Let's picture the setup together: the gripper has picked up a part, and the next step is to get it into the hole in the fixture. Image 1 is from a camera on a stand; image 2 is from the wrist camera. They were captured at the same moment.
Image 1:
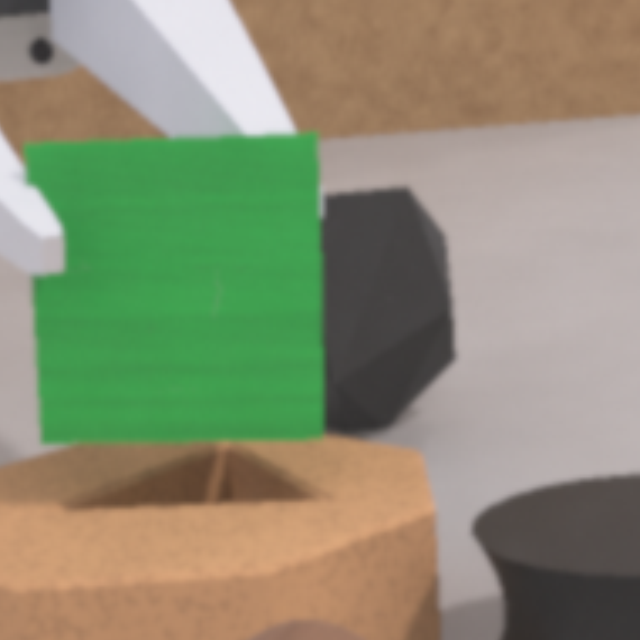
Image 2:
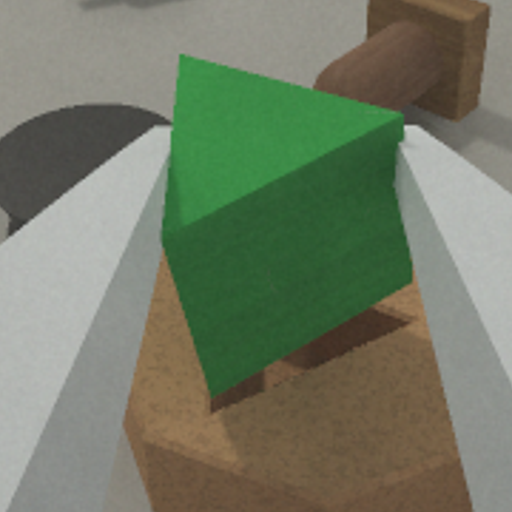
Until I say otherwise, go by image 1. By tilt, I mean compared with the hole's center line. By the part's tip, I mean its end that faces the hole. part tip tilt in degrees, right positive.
-4
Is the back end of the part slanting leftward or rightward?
It slants rightward.
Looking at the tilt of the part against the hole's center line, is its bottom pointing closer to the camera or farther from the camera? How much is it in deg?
Closer, 10°
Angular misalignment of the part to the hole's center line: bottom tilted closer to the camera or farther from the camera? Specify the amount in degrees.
Closer, 10°
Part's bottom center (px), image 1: (196, 437)
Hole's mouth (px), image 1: (200, 481)
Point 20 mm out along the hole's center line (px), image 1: (187, 350)
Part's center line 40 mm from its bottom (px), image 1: (187, 158)
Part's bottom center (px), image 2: (280, 293)
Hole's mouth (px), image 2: (281, 320)
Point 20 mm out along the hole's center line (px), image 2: (280, 239)
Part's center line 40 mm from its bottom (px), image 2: (249, 138)
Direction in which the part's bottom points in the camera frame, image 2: [0.14, 0.72, 0.68]
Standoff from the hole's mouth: 7 mm
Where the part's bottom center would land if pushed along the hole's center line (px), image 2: (281, 319)
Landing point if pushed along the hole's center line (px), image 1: (201, 481)
